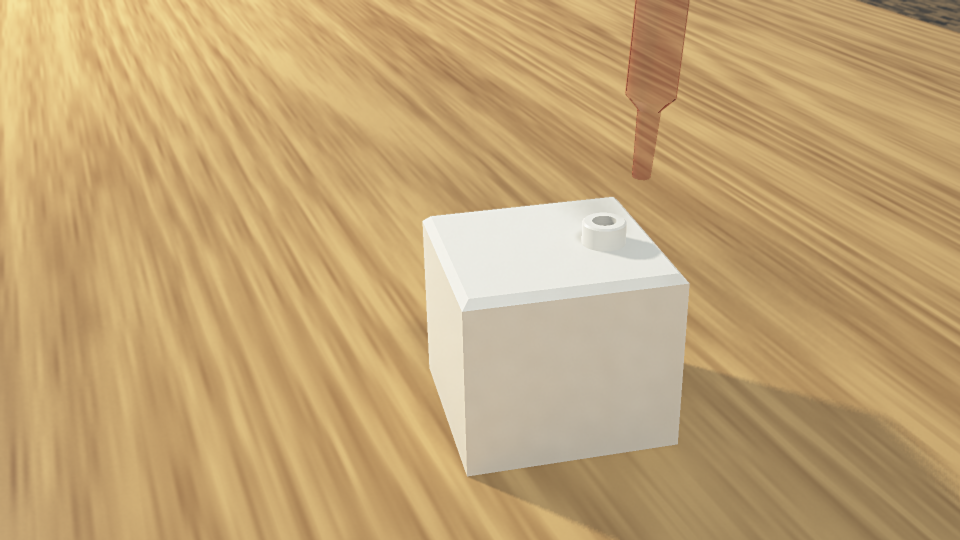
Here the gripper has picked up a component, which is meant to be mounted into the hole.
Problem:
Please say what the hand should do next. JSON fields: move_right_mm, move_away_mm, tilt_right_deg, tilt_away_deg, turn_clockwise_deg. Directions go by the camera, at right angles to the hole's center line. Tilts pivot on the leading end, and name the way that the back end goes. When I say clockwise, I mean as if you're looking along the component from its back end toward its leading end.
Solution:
{"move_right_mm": -7.4, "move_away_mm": 2.0, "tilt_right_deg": -4, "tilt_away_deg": 1, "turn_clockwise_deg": 0}
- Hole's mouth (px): [604, 220]
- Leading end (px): [641, 176]
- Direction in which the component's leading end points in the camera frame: [-0.04, 0.88, 0.47]
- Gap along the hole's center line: 1.13 cm
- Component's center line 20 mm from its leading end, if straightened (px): [645, 83]
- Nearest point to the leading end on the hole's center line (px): [606, 172]
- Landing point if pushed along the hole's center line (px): [638, 225]
